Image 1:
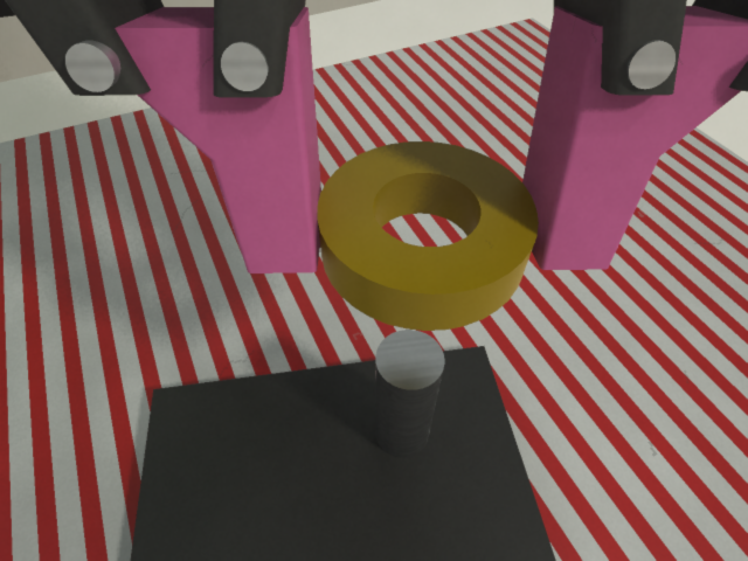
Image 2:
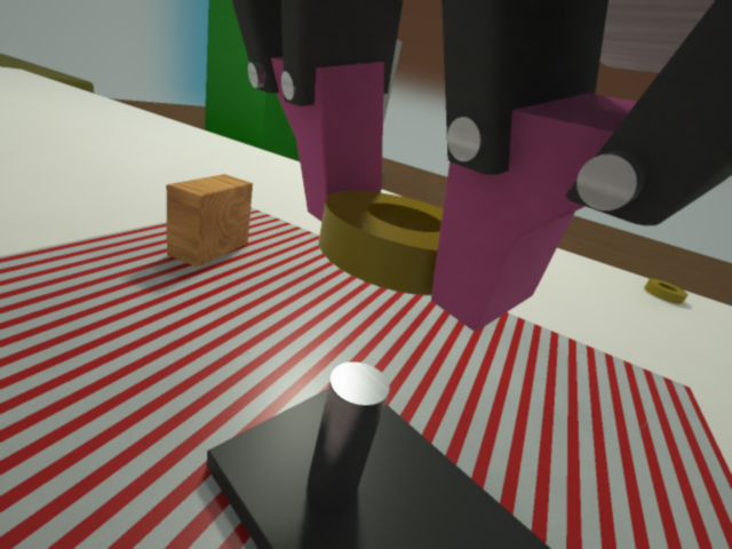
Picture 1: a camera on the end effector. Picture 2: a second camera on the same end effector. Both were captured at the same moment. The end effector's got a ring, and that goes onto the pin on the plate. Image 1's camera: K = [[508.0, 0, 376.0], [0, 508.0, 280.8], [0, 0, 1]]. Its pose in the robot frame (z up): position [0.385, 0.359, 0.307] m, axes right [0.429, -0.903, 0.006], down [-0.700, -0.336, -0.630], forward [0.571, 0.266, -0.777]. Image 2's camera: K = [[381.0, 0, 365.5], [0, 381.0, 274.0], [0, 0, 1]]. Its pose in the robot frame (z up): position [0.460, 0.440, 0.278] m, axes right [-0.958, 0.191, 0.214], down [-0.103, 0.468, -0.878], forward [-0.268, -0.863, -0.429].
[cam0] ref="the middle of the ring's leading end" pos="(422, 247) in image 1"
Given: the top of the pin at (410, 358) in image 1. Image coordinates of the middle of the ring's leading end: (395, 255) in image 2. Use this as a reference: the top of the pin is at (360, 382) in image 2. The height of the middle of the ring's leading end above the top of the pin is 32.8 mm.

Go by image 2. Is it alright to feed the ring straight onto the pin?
Yes. It's lined up and straight, so guide it straight on.
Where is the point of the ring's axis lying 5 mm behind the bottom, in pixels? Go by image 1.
(425, 223)
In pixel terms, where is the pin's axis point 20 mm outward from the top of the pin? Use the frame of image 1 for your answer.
(416, 298)
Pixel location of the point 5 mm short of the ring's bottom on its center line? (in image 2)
(401, 232)
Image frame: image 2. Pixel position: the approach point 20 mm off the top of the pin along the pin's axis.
(380, 310)
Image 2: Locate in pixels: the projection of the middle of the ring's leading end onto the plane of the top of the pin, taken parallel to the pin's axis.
(360, 382)
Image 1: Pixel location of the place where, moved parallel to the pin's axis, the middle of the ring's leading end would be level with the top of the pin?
(410, 358)
